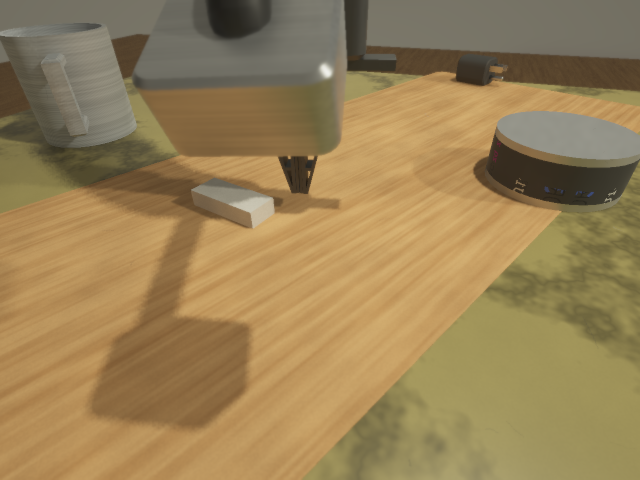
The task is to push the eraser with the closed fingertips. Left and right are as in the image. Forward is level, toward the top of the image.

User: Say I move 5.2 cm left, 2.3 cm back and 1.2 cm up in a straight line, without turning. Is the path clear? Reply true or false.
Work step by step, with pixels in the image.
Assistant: Path of the gripper's tip: (301, 189) to (205, 191)
Height above the table: 1.2 cm to 2.4 cm
Nothing is in the way.
Answer: true
